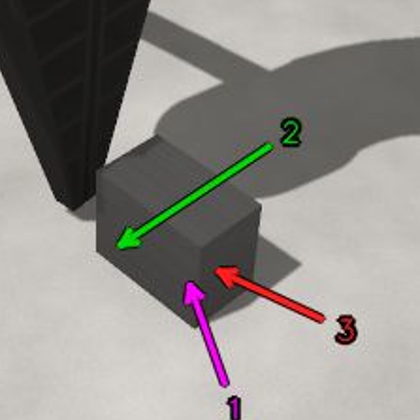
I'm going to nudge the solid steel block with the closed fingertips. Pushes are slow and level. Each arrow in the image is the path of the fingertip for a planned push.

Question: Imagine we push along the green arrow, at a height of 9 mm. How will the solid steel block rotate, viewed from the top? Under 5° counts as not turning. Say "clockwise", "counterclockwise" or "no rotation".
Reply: counterclockwise

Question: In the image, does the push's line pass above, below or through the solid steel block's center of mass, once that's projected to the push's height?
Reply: Above it

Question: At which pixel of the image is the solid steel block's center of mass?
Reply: [175, 229]
